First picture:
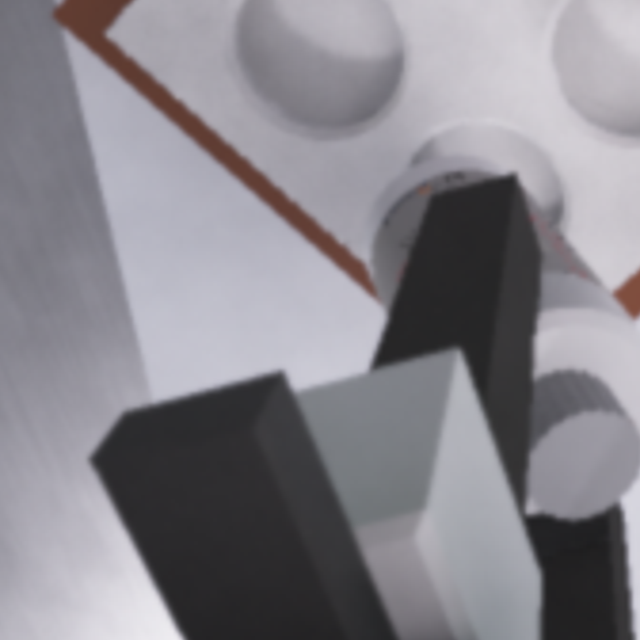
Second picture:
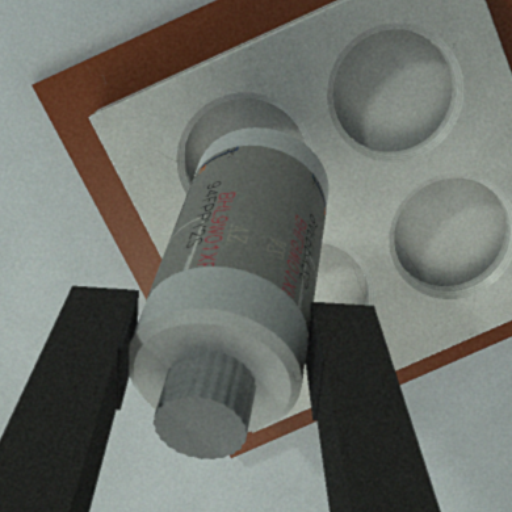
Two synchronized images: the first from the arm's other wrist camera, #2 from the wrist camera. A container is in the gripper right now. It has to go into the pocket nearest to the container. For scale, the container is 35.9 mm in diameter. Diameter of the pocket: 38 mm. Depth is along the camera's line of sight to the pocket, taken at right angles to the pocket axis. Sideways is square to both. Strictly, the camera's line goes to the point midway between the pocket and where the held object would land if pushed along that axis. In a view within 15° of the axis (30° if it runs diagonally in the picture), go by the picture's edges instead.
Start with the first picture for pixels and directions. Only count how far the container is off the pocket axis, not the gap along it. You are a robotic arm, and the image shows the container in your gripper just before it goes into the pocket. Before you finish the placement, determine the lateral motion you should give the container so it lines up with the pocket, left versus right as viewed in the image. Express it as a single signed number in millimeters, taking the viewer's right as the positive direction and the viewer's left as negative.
+3 mm

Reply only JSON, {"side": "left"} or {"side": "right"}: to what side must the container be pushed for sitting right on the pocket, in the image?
{"side": "right"}

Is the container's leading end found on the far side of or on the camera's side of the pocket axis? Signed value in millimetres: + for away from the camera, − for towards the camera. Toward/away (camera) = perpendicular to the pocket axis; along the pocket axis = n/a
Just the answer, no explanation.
-3

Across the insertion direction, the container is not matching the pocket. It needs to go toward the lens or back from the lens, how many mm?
Back from the lens, 3 mm.

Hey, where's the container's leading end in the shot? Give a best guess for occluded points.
[450, 234]

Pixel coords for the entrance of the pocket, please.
[481, 204]

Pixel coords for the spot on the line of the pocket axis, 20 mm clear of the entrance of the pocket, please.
[466, 236]

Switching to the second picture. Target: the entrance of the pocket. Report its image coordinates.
[246, 161]

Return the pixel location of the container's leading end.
[263, 182]

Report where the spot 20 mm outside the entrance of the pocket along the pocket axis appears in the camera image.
[246, 175]

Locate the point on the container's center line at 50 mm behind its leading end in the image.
[231, 304]

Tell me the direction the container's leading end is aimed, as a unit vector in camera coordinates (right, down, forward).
[0.10, -0.59, 0.80]

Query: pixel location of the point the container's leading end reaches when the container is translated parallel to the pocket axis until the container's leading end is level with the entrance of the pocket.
[260, 161]

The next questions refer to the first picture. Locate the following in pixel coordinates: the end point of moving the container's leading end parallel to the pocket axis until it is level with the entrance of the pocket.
[473, 187]
